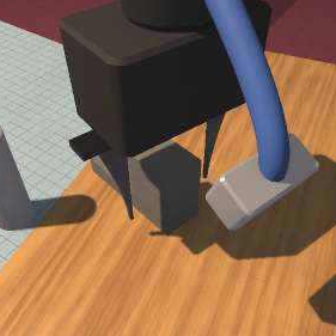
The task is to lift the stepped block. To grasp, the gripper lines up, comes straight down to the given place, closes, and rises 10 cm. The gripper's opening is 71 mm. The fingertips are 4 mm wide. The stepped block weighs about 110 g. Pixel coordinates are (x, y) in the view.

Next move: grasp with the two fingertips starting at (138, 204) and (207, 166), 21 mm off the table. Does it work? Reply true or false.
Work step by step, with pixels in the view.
Way in: clear.
The fingers overlap it by 39 mm from their tips.
Width at the pads: 35 mm
Once gripped, the pads press on it about 10° from head-on.
Weight: about 110 g
Center of mass: (154, 181), 10 mm horizontally from the middle of where it's gripped
The pads can hold that.
Answer: true
